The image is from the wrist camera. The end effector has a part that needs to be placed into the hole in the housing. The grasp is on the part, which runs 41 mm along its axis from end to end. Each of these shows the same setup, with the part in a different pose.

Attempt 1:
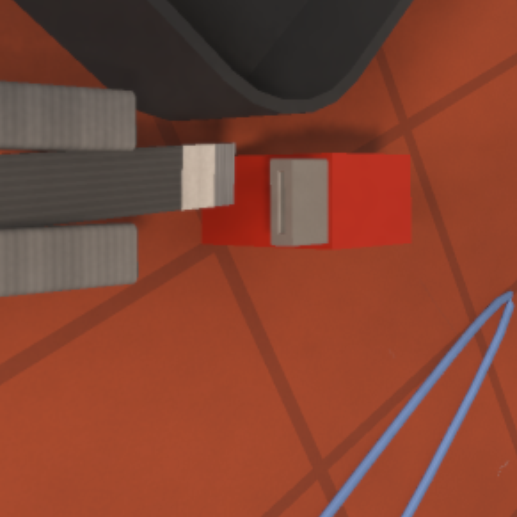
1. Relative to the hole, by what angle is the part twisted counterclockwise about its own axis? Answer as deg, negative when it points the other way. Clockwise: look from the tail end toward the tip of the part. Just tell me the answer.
-8
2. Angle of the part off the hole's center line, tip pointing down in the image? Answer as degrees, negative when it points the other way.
-4
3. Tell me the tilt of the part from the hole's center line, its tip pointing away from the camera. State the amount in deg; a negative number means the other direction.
5
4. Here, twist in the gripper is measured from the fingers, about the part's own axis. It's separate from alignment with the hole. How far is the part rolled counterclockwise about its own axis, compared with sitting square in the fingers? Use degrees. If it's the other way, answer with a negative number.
-8
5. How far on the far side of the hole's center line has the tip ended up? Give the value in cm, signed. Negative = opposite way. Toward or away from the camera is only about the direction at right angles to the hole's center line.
-0.08
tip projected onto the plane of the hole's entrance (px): (284, 173)

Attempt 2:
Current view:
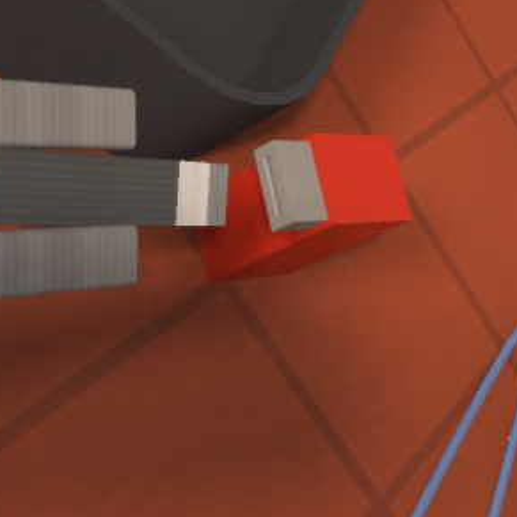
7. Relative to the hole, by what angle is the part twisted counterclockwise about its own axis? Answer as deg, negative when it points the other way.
-20
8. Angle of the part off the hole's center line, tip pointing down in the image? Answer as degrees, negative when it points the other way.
3
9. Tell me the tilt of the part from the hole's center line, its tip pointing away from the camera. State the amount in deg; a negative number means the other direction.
9
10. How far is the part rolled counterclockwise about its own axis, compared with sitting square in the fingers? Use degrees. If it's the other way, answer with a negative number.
-3
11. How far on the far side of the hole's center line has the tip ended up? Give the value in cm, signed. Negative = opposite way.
-0.08
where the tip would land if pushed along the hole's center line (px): (276, 194)

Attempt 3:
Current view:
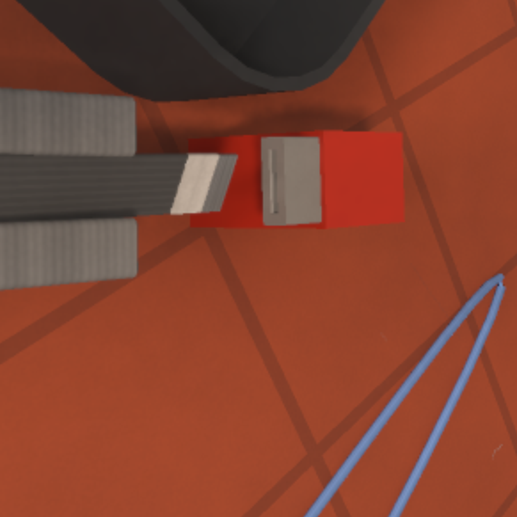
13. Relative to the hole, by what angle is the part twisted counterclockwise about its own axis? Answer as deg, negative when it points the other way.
-26
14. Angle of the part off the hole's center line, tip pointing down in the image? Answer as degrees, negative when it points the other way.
0
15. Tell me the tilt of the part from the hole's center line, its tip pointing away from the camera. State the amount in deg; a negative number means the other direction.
6
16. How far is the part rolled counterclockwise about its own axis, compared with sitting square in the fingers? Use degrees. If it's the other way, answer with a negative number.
-26
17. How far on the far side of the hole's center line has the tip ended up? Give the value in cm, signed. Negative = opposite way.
0.17
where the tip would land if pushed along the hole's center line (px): (267, 181)
